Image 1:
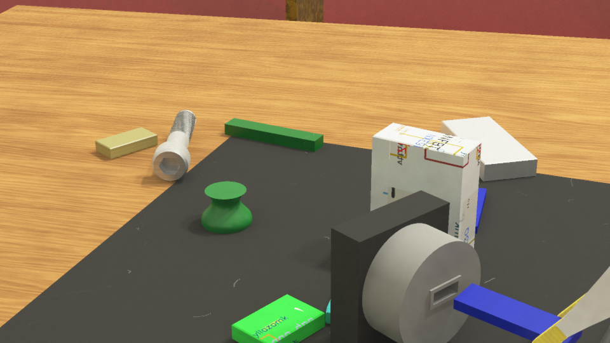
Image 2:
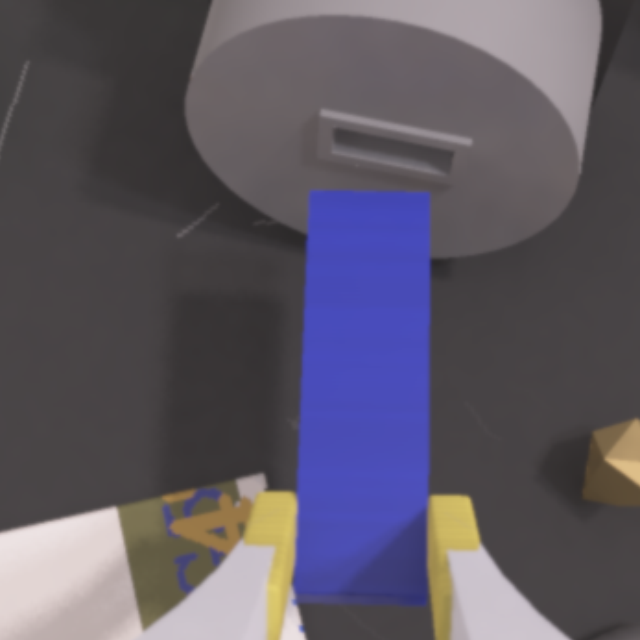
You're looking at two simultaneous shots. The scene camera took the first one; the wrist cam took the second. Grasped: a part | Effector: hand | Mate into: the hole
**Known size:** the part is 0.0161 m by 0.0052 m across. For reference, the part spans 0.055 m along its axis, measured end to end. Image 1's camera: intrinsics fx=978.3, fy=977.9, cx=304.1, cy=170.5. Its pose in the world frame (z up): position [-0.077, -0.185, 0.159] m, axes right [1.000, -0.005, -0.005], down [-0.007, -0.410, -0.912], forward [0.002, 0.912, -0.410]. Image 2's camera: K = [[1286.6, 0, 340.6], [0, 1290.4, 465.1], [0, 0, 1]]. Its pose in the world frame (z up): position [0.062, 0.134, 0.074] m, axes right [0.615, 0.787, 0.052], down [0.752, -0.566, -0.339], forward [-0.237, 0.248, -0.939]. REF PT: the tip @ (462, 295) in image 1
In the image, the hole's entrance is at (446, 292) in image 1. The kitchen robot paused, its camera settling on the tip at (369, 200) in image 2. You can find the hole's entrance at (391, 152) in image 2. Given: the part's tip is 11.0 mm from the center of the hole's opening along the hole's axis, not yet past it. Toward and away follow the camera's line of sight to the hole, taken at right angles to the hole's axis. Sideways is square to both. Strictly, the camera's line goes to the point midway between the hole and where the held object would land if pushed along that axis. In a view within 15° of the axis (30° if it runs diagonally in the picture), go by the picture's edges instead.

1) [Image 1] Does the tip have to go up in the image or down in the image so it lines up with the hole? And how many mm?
Down, 2.4 mm
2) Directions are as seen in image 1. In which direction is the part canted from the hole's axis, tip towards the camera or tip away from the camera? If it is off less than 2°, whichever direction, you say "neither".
Towards
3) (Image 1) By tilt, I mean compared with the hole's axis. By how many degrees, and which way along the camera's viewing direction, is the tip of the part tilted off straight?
8° toward the camera
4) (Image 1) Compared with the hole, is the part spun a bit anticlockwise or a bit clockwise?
anticlockwise
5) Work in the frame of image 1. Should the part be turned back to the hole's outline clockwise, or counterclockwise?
clockwise
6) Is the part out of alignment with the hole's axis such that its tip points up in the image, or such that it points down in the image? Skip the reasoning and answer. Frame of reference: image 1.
Down
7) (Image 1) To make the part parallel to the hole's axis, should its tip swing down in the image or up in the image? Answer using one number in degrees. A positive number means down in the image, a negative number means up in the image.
-5
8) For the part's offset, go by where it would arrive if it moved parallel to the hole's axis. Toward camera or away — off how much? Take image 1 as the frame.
3.7 mm toward the camera.
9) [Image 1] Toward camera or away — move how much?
3.7 mm away from the camera.
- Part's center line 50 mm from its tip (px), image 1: (563, 335)
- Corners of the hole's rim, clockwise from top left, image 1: (433, 293), (458, 280), (457, 292), (433, 305)
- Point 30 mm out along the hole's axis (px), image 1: (496, 319)
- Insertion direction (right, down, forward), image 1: [-0.66, -0.31, 0.69]
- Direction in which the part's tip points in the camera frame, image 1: [-0.77, -0.27, 0.57]
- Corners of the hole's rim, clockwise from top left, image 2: (333, 126), (454, 151), (448, 176), (331, 152)
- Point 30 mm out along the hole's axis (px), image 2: (351, 340)
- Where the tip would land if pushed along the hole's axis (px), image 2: (384, 132)
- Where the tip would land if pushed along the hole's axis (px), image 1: (444, 286)
